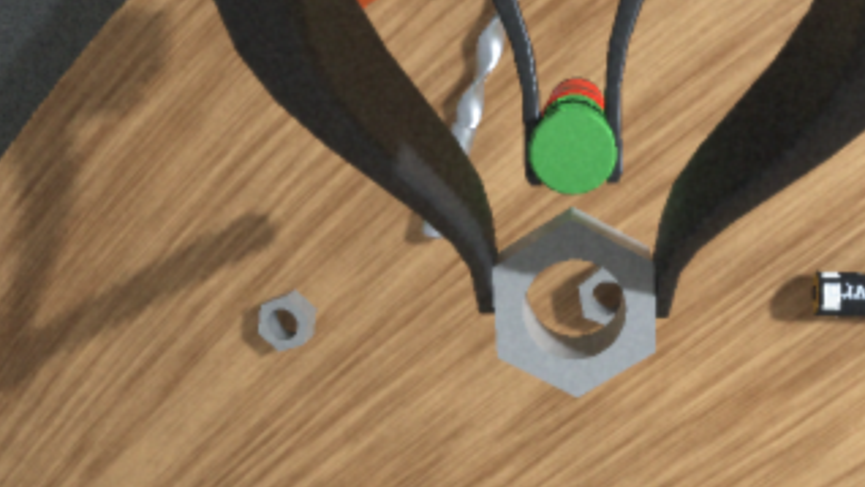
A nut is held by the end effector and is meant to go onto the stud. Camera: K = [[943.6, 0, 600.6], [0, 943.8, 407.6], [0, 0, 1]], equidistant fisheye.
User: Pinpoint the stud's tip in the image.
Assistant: [572, 153]
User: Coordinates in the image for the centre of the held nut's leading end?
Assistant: [575, 290]
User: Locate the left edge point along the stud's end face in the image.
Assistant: [531, 153]
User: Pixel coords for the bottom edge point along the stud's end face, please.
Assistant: [572, 193]
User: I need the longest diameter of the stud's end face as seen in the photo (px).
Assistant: 82 px
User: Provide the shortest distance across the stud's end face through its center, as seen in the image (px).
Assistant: 80 px
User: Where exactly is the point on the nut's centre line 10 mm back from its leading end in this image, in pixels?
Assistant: [574, 304]
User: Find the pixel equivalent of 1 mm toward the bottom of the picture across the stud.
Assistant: 5.6
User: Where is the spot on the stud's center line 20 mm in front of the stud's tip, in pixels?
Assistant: [571, 167]
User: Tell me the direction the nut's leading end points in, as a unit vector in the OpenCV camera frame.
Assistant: [-0.02, -0.36, 0.93]
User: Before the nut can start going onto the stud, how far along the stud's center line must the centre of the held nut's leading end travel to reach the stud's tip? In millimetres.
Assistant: Can't tell exactly from nearly end-on: roughly 6 to 24 mm. A side view would help.
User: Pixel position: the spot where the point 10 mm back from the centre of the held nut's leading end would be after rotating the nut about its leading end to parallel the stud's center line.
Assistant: [574, 306]
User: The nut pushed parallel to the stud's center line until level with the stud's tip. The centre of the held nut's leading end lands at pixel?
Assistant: [575, 277]
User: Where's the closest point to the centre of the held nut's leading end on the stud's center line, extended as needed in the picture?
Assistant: [572, 159]
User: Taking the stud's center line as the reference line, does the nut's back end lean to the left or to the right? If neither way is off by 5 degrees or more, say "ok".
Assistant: ok
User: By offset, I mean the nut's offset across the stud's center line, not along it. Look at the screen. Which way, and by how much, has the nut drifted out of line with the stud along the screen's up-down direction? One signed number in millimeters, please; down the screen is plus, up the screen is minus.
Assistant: +22.8 mm
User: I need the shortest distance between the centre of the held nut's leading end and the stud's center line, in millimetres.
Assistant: 22.8 mm
